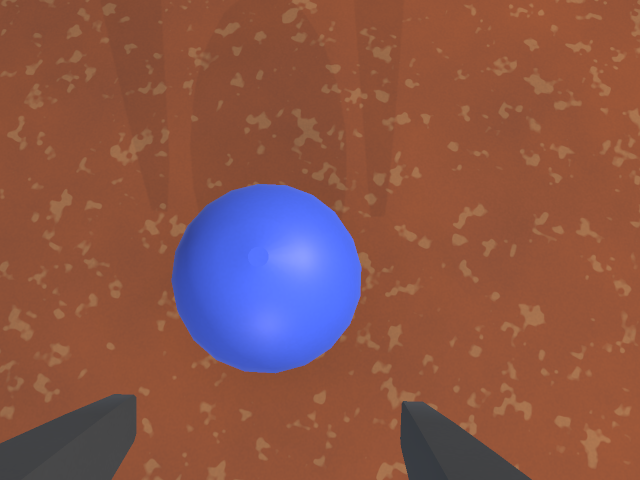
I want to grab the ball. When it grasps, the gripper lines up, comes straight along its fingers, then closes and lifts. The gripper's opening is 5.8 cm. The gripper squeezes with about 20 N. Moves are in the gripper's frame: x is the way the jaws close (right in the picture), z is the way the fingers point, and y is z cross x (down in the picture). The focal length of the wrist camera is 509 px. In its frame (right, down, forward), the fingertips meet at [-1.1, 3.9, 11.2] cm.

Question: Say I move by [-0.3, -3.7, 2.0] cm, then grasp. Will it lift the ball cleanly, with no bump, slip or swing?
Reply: Yes.

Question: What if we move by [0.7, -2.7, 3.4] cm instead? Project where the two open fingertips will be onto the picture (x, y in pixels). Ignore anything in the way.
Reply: [204, 271] and [411, 276]

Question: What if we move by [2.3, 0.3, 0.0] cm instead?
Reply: [242, 432] and [506, 439]

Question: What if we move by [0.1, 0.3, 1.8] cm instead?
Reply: [164, 396] and [391, 402]

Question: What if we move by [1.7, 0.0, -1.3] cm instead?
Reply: [200, 446] and [500, 453]
